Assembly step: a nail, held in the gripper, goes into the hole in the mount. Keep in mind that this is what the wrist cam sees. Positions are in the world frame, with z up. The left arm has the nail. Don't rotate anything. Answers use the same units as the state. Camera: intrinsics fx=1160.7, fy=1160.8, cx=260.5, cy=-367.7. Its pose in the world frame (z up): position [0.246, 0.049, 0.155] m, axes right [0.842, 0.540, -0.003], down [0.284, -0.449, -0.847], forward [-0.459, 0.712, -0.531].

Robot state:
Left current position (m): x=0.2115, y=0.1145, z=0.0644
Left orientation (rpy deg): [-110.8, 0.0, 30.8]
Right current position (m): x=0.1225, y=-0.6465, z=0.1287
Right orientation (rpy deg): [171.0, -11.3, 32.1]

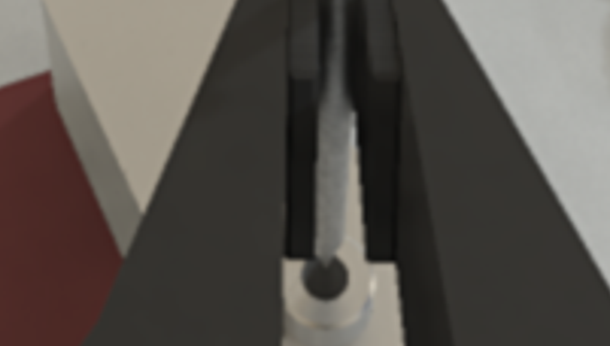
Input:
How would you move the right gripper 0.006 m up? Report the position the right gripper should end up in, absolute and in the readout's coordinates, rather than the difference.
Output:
x=0.1225, y=-0.6465, z=0.1347
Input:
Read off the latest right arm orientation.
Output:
[171.0, -11.3, 32.1]
